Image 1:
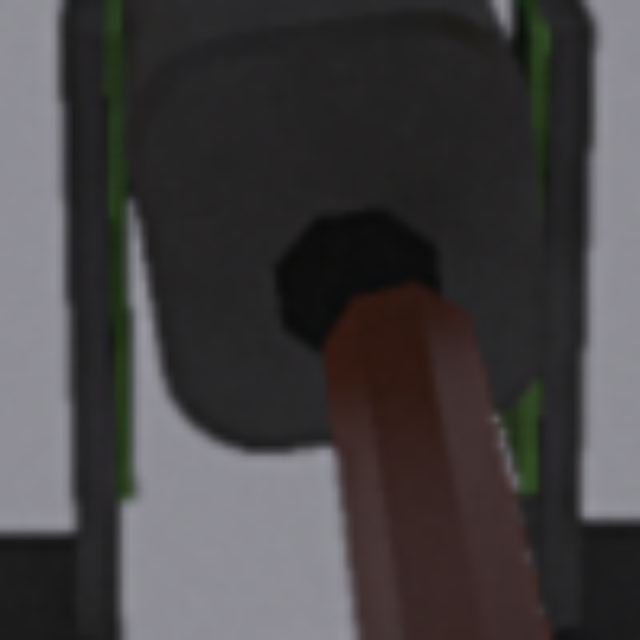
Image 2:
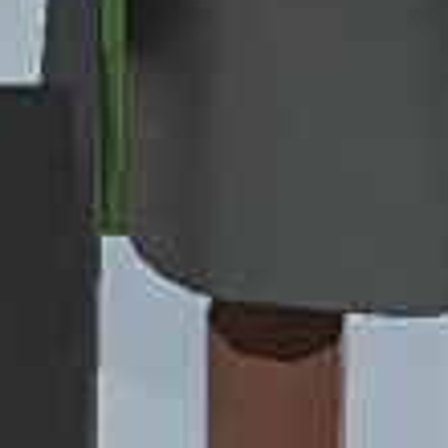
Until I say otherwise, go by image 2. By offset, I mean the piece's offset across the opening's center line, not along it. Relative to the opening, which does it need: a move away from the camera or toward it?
away
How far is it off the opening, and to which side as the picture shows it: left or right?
1.9 mm to the left
